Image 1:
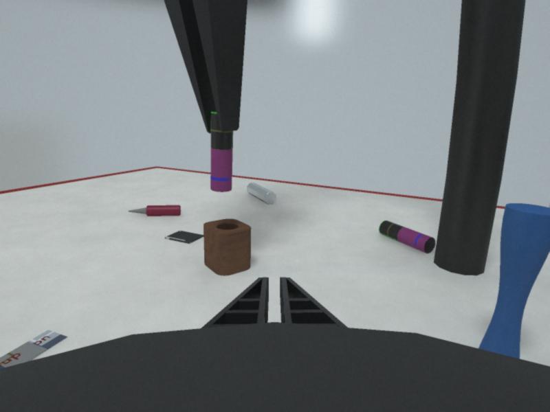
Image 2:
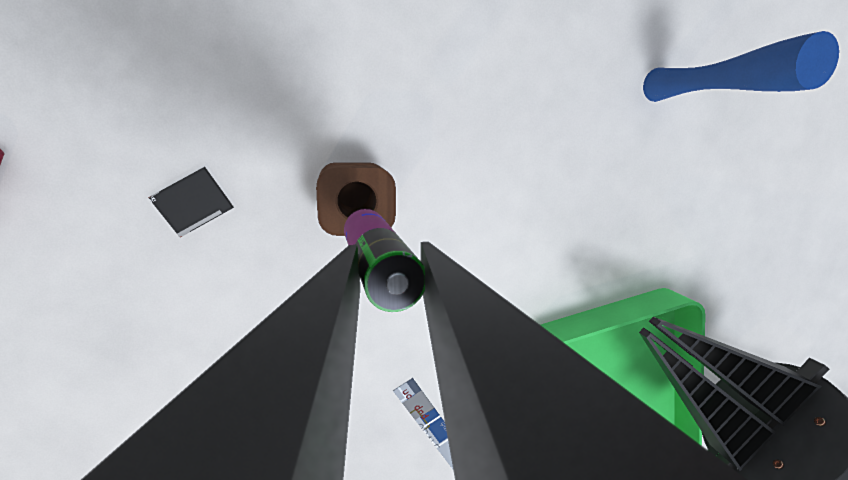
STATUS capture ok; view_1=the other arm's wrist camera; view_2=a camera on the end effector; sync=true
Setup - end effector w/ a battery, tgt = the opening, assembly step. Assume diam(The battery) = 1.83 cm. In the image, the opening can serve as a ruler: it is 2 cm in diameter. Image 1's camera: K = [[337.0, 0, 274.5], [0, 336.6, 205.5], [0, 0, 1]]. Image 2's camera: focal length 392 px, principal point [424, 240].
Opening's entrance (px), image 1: [227, 225]
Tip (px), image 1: [221, 189]
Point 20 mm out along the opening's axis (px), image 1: [227, 204]
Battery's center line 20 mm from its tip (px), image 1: [221, 166]
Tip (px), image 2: [365, 229]
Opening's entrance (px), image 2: [357, 201]
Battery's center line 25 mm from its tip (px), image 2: [374, 245]
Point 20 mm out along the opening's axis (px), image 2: [359, 208]
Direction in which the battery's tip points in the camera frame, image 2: [-0.28, -0.26, 0.93]
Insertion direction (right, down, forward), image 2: [-0.22, -0.26, 0.94]
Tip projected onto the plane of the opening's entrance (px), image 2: [360, 214]
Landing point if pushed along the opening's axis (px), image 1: [221, 227]
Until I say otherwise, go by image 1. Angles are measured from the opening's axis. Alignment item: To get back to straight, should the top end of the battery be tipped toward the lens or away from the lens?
The top end should be tipped 3° away from the lens.
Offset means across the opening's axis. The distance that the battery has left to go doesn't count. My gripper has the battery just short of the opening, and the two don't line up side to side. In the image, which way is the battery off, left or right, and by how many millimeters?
Left, 5.3 mm
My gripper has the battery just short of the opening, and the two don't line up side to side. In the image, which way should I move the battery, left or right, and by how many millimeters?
Right, 5.3 mm
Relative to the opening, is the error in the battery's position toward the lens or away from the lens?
Toward the lens
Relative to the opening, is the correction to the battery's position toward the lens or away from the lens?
Away from the lens
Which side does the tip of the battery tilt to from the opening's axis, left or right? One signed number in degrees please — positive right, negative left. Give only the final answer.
-2
